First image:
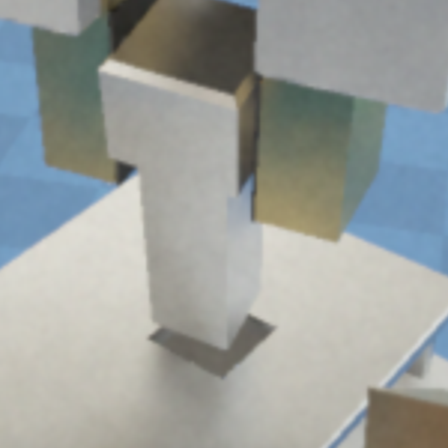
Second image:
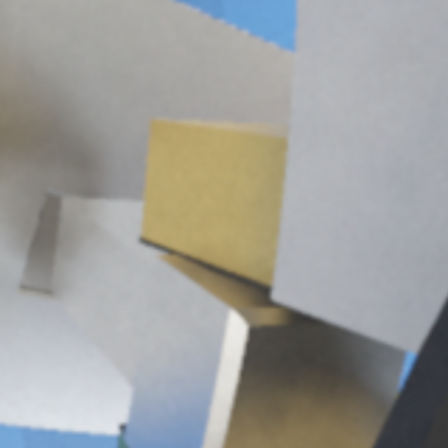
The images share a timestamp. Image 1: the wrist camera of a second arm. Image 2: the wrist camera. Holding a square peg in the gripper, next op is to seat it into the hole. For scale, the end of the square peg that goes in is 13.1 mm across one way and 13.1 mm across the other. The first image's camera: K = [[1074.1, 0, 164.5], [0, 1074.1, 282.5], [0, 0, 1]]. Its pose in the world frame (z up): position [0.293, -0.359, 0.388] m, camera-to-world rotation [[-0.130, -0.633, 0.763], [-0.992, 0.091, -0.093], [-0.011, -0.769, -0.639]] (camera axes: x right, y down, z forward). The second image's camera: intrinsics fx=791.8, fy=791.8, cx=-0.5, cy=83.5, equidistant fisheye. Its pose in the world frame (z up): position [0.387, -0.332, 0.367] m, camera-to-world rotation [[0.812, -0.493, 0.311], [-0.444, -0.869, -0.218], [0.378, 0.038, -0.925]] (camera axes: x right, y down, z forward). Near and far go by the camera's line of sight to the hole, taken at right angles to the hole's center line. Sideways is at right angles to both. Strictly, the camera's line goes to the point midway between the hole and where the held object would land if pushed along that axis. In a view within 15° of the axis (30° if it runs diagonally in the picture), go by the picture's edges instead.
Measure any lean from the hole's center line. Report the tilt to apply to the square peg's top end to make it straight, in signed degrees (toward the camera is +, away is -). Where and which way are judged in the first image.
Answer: -11°

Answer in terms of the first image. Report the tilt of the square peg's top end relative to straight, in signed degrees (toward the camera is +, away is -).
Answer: +11°

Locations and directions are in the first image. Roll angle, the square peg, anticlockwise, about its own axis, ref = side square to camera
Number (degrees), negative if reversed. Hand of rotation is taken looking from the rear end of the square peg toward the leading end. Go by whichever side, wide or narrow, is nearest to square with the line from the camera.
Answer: -26

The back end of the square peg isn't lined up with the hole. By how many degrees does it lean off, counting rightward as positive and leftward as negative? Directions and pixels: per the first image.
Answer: -2°

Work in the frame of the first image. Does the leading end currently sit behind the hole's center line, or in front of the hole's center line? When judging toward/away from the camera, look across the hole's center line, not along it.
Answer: behind

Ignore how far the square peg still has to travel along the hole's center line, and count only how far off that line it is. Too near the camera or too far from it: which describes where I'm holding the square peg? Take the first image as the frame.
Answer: Too far from it.

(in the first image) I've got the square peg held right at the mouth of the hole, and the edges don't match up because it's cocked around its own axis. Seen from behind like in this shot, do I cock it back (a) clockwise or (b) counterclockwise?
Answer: a

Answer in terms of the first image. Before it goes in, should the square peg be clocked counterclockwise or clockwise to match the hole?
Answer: clockwise

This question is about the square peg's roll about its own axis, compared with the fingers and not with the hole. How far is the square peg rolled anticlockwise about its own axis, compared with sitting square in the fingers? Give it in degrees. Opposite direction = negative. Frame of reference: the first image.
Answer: -2
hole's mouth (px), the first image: (212, 332)
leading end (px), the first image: (207, 306)
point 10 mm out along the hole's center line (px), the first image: (213, 285)
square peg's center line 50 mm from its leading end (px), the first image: (200, 56)
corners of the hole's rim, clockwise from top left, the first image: (151, 337), (204, 293), (272, 328), (221, 375)
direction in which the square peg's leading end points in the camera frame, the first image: [0.05, 0.64, 0.77]
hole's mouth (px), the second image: (78, 251)
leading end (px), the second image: (102, 246)
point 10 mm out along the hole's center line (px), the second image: (114, 269)
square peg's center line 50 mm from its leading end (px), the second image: (298, 404)
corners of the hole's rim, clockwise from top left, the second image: (50, 193), (132, 214), (105, 305), (22, 289)
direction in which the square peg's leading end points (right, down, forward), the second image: [-0.20, -0.07, 0.98]
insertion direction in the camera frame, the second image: [-0.38, -0.04, 0.93]
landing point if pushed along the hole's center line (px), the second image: (88, 240)
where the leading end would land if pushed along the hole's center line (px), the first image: (206, 324)

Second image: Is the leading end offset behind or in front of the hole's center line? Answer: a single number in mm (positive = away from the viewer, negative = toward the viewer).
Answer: 1
